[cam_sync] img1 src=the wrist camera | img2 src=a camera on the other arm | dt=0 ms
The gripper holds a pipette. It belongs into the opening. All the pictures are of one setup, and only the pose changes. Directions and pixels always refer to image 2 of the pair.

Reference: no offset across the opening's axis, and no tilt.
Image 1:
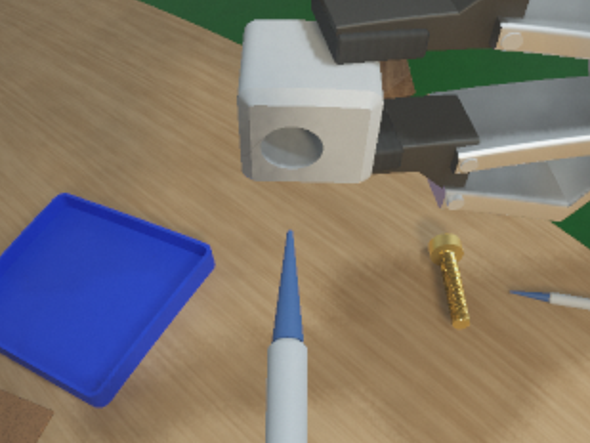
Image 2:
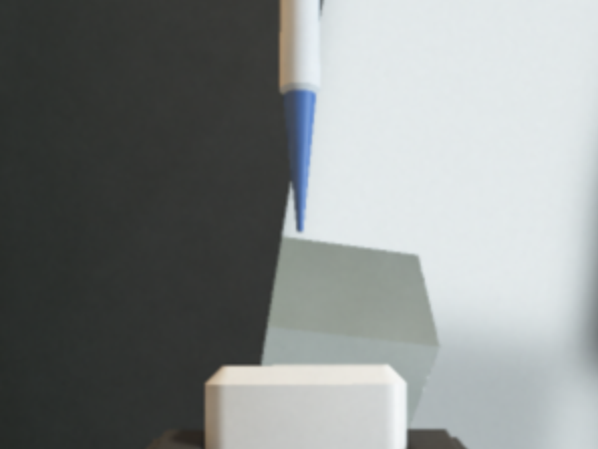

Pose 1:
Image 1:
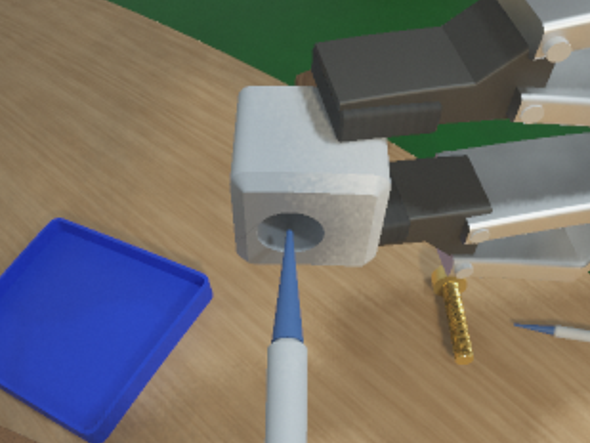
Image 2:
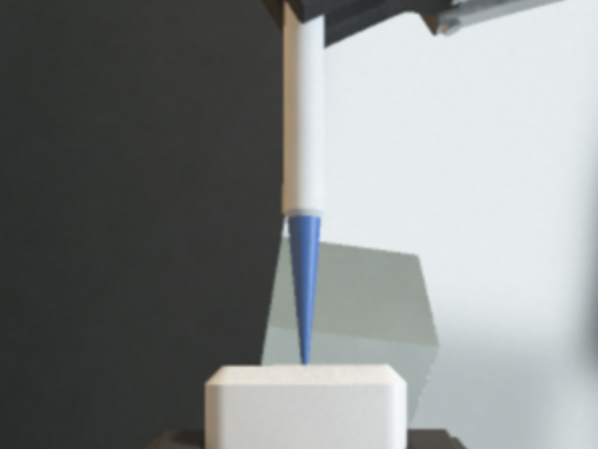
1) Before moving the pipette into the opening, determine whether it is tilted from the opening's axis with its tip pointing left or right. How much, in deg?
0 deg
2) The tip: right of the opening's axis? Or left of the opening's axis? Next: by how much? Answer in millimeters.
right, 1 mm
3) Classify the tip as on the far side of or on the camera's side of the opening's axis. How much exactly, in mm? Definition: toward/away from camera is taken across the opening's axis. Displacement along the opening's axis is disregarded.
0 mm
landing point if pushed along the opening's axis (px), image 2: [304, 366]
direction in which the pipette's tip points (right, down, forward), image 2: [0.01, 1.00, -0.05]

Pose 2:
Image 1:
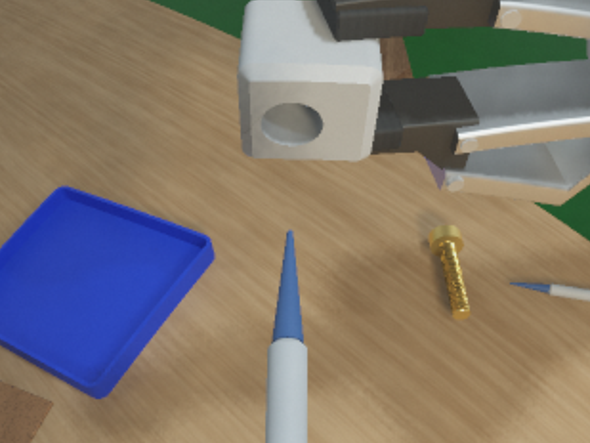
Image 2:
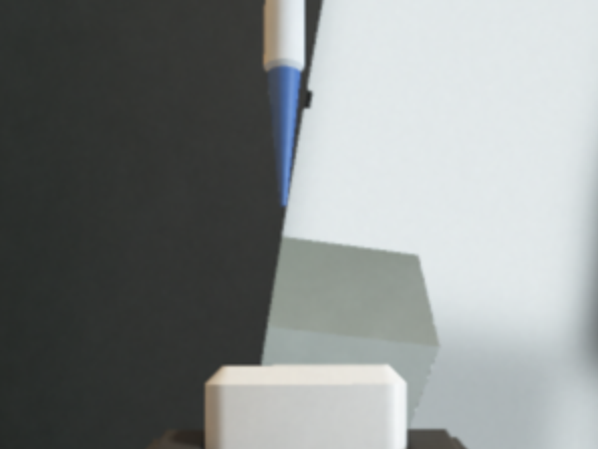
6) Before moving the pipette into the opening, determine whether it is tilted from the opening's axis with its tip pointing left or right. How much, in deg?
0 deg
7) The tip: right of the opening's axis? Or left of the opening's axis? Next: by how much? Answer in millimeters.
left, 3 mm
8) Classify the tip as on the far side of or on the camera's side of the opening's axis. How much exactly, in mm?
0 mm
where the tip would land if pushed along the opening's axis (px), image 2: [283, 366]
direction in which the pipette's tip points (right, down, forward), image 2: [0.01, 1.00, -0.05]
